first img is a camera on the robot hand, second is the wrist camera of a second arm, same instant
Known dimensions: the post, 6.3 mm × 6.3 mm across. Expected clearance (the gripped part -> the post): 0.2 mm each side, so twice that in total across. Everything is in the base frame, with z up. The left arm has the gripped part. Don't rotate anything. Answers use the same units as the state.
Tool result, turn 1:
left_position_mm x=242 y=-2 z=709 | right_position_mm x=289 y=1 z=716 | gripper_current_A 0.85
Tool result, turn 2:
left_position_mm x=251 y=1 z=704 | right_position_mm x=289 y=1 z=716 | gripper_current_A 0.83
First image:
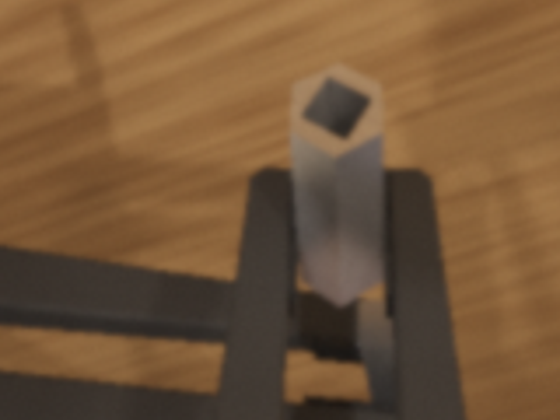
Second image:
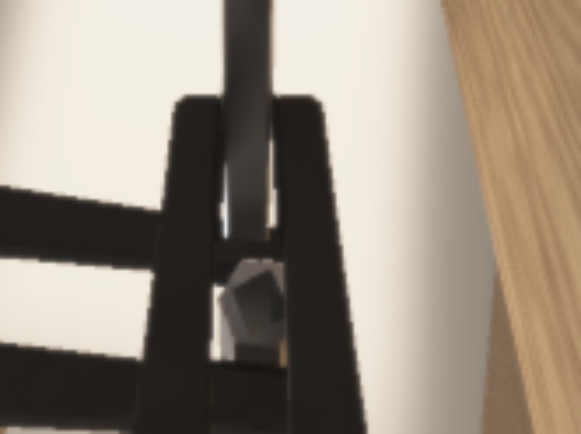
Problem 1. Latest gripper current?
0.83 A

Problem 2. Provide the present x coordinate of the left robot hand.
251 mm

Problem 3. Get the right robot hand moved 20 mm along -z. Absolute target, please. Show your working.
Now at x=289 y=1 z=716
Move by x=0 y=0 z=-20
x: 289 + 0 = 289
y: 1 + 0 = 1
z: 716 - 20 = 696
=> x=289 y=1 z=696
